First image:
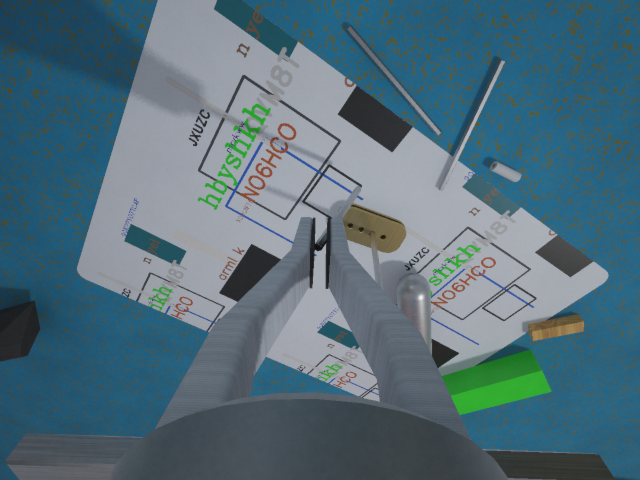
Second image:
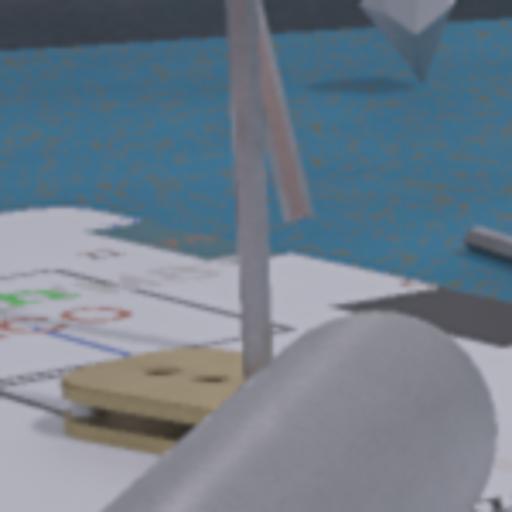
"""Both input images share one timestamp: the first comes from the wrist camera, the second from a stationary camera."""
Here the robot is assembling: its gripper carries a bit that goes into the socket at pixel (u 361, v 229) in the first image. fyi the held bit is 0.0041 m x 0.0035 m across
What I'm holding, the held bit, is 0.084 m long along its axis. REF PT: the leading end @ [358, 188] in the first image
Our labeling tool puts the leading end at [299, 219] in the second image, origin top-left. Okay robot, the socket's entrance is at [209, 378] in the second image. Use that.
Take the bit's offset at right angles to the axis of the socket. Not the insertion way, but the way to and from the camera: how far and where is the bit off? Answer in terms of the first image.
40.9 mm too close to the camera
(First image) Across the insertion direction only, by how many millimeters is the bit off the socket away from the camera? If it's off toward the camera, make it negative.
-40.9 mm
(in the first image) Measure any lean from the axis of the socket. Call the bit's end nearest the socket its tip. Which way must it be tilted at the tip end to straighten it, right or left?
left
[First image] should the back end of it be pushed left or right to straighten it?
right
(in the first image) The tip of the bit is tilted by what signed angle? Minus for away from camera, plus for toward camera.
-8.7°
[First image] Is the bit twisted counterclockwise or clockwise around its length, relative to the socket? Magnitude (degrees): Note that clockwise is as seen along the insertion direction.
Can't tell exactly from this view: somewhere between 18.0 deg clockwise and 33.0 deg counterclockwise. A closer look or another angle would help.
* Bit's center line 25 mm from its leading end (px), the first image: [349, 201]
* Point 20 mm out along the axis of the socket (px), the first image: [362, 245]
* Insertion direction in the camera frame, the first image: [0.05, -0.57, 0.82]
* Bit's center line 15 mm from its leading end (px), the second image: [272, 112]
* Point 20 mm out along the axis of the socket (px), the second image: [202, 224]
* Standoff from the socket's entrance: 13.4 mm
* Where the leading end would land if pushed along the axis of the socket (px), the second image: [303, 316]
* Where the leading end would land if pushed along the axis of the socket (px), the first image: [357, 179]
